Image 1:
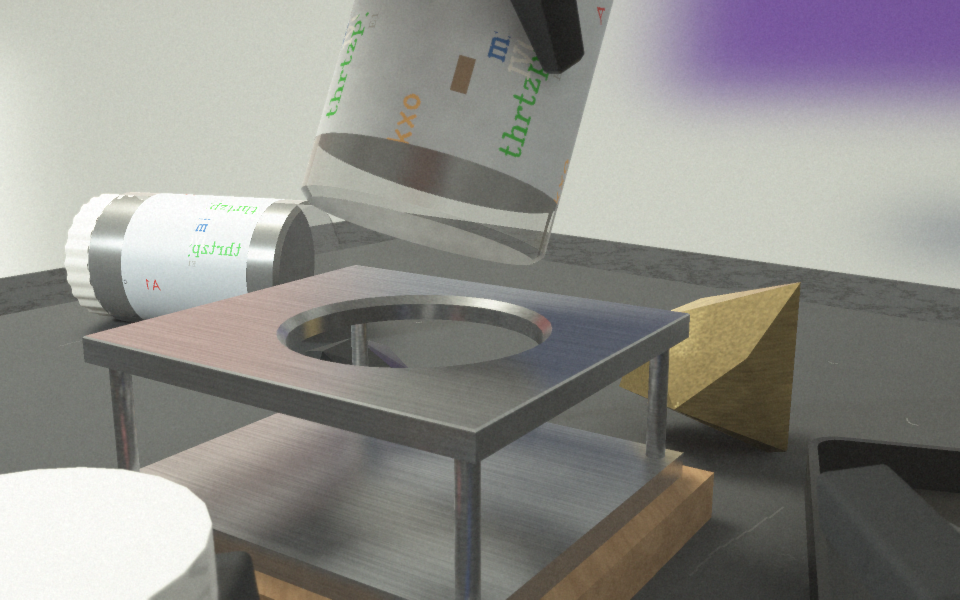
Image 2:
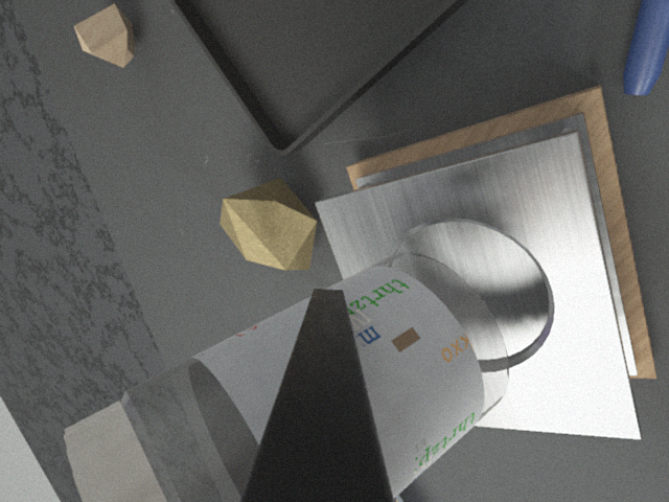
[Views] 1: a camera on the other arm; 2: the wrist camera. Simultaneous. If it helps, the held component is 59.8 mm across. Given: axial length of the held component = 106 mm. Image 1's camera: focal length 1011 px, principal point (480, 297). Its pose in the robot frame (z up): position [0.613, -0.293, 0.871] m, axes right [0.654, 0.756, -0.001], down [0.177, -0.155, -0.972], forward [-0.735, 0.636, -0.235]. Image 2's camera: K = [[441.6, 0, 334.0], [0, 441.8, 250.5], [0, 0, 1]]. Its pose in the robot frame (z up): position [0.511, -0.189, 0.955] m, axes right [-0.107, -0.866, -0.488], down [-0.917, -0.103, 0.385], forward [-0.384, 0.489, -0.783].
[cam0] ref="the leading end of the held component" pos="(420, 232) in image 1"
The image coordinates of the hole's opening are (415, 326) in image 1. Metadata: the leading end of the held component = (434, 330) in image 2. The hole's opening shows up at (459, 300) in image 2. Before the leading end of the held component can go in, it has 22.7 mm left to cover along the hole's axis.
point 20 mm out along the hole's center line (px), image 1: (414, 245)
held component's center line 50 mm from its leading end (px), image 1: (475, 34)
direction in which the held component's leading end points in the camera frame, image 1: [-0.26, 0.96, -0.07]
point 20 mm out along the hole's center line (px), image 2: (443, 327)
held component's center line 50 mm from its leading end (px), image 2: (319, 409)
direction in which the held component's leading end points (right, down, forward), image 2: [0.78, -0.36, 0.51]
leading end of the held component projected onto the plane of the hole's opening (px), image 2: (453, 299)
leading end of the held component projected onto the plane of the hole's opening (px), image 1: (422, 324)

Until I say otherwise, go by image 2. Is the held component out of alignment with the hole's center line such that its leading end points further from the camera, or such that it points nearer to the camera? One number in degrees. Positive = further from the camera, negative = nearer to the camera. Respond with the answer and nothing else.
-12.7

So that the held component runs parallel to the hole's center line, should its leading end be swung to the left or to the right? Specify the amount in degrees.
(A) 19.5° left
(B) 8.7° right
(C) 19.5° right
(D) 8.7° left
A

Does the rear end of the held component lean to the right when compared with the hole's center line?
no

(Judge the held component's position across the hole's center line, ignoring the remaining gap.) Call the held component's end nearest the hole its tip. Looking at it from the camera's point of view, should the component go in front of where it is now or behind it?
front
